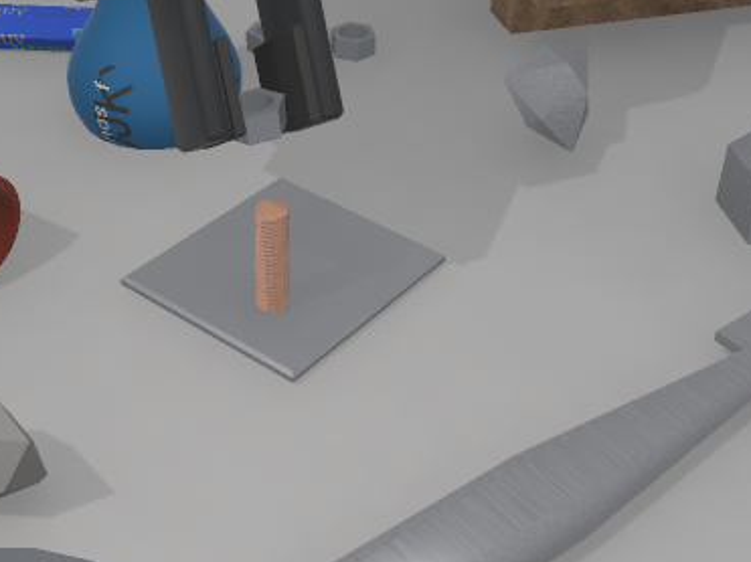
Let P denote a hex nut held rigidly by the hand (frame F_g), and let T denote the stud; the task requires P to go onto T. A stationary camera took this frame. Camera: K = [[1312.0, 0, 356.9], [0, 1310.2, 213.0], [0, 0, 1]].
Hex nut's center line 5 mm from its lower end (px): [252, 103]
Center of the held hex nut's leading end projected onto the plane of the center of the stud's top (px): [257, 189]
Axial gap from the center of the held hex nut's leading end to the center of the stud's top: 11.7 mm
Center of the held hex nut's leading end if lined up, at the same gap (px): [271, 148]
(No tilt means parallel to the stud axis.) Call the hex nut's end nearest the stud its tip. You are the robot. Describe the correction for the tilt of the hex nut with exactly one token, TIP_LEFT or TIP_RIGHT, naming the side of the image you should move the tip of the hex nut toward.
TIP_LEFT
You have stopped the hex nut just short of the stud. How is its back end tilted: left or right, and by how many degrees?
Left, 7°
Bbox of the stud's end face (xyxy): [254, 198, 289, 218]
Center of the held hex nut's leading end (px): [256, 130]
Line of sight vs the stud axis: 55 degrees
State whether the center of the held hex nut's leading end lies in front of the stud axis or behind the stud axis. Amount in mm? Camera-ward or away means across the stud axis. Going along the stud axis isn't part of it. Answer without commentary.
Behind, 5.7 mm
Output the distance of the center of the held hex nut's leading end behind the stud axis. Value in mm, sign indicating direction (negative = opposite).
5.7
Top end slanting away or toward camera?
away
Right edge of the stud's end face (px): [289, 208]
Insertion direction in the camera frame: [-0.03, 0.82, 0.57]
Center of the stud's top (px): [272, 208]
